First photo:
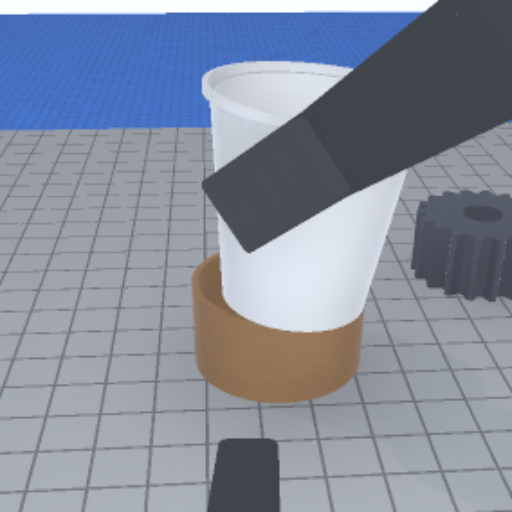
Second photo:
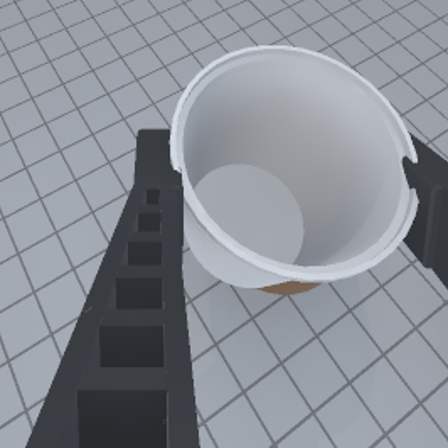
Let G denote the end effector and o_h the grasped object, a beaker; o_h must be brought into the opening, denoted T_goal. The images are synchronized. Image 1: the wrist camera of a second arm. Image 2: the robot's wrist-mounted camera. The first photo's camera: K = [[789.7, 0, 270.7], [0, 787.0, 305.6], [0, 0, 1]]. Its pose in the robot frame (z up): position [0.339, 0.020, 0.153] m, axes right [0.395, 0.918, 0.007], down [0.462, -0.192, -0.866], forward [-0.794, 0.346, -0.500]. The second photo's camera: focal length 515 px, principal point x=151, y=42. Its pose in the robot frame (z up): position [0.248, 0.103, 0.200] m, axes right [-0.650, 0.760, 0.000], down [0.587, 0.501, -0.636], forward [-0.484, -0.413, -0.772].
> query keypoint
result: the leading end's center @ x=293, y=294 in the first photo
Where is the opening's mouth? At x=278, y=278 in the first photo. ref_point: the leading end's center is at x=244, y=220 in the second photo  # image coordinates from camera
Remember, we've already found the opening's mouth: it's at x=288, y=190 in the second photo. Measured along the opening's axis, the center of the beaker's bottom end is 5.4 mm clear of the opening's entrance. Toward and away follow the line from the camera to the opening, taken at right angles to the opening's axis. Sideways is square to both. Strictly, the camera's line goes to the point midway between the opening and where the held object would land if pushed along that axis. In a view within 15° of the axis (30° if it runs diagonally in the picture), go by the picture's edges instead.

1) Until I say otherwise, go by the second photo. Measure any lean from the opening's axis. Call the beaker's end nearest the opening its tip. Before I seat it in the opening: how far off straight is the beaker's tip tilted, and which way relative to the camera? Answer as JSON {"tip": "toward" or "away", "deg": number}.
{"tip": "away", "deg": 2}

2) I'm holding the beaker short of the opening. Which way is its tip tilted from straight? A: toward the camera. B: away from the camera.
B

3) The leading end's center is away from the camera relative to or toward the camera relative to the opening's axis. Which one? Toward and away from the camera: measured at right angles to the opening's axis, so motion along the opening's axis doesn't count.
toward

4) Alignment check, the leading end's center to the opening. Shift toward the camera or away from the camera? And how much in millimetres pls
away, 16.8 mm

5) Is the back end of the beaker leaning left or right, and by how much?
Right, 4°

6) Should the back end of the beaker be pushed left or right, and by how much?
Left, 4°
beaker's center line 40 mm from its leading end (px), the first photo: x=313, y=128
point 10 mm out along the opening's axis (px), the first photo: x=279, y=243
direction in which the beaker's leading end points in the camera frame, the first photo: [-0.09, 0.87, 0.49]
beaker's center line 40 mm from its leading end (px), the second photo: x=282, y=162
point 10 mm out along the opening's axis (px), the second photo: x=296, y=175
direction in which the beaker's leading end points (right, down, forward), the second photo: [-0.05, 0.58, 0.81]
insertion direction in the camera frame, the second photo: [0.00, 0.64, 0.77]
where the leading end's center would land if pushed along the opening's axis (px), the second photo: x=241, y=227
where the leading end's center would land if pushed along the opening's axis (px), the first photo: x=292, y=314

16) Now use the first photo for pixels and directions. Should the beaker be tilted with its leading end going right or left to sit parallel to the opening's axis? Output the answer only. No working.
right

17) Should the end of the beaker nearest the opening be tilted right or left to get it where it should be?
right
